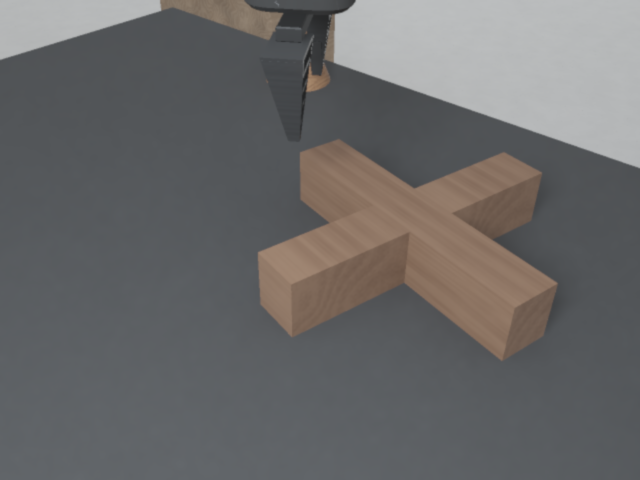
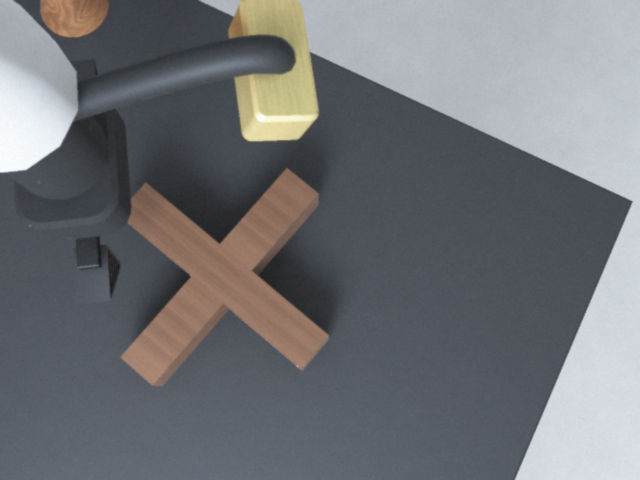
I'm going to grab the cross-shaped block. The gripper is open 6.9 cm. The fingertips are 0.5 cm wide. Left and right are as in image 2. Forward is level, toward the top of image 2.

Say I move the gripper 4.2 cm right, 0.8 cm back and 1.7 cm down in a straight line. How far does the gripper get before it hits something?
All the way
